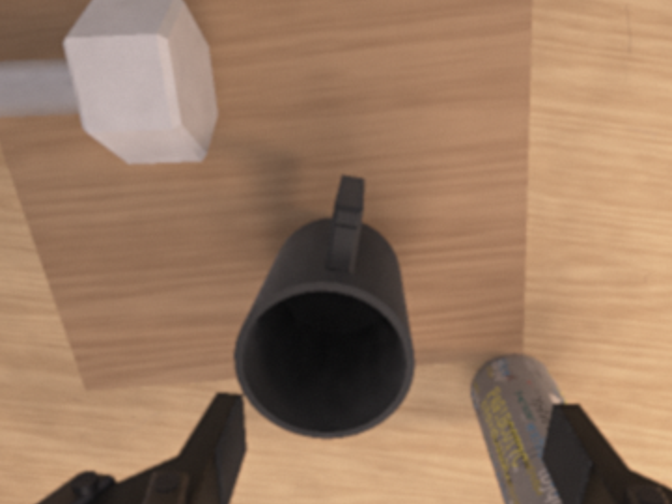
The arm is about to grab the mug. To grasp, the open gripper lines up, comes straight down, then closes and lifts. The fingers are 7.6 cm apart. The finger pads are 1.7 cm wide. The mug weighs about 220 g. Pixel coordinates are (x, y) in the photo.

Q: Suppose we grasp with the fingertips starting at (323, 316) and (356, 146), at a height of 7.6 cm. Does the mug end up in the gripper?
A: Yes
